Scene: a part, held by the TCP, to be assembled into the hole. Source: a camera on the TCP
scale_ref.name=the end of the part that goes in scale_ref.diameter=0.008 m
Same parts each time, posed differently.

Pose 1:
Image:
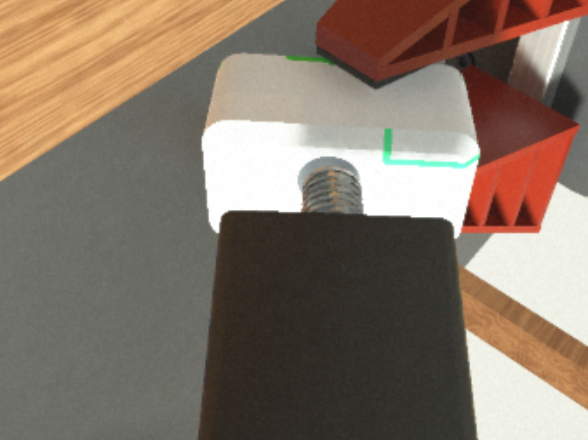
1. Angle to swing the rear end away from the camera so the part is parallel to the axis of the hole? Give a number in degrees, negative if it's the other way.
+0.6
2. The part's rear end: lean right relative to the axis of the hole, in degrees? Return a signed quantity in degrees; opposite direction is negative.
+0.7
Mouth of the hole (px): (329,183)

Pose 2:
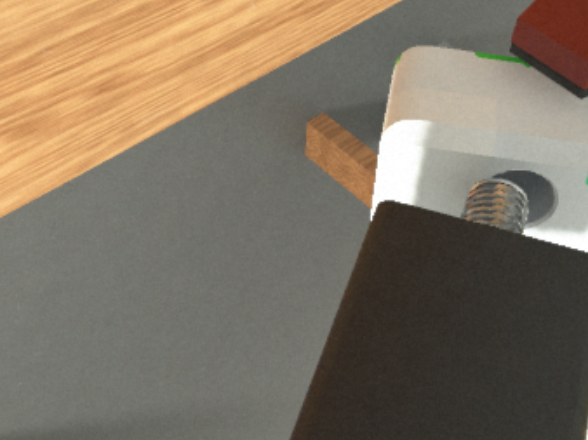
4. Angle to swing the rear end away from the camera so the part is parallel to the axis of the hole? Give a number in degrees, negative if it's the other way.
+2.0
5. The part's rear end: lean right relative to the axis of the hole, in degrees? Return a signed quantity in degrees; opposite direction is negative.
-9.4
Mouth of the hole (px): (516,200)

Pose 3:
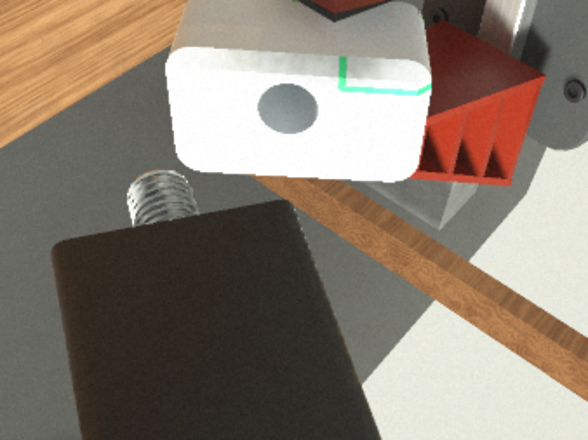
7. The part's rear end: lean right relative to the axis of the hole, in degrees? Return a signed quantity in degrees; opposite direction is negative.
+19.7
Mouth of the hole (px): (288,111)

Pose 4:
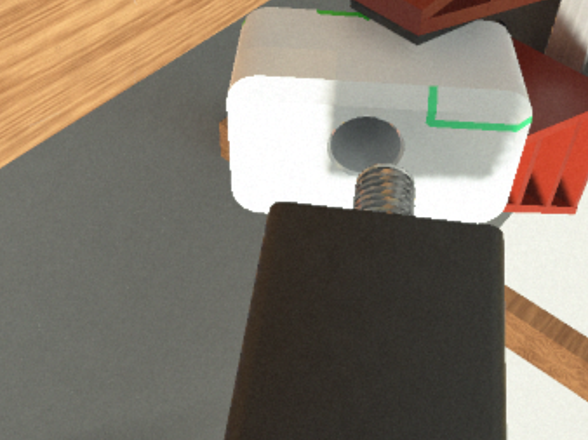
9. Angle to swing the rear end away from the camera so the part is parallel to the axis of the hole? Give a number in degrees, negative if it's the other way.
+0.4
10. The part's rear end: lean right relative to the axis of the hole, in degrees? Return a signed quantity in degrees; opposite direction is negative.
-5.3
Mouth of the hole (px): (365,147)

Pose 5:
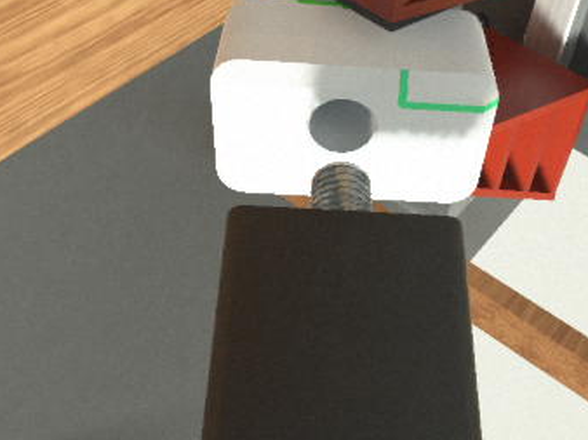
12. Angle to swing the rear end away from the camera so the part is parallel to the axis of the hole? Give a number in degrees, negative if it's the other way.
0.0
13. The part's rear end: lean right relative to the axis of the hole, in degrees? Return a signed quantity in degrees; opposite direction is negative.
0.0
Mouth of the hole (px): (341,128)

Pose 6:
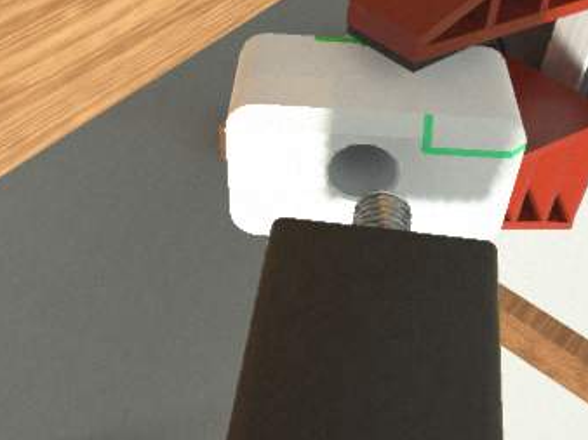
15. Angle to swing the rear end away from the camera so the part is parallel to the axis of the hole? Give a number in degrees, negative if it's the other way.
+5.3
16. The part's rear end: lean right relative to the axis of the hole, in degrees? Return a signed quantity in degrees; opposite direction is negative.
-4.8
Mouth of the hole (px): (362,173)

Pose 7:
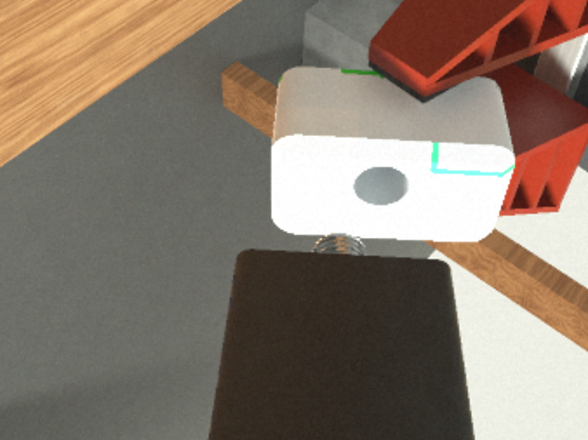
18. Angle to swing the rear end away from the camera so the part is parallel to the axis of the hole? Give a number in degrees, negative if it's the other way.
+17.3
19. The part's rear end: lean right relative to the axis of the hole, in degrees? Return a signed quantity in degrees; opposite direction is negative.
+0.8
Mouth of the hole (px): (381,188)

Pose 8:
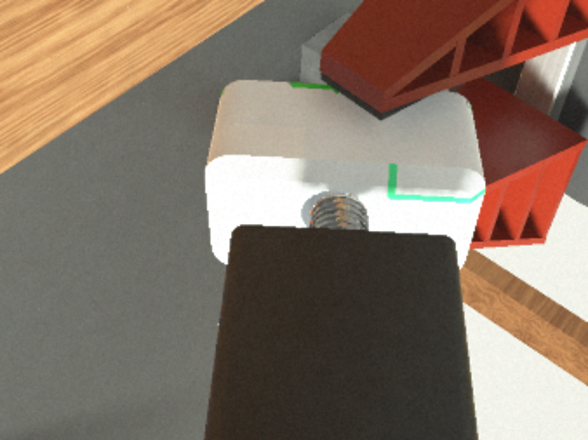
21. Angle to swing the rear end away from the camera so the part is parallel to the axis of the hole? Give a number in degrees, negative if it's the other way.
+7.6
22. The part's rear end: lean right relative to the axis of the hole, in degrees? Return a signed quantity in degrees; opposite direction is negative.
+0.1
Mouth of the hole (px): (332,216)
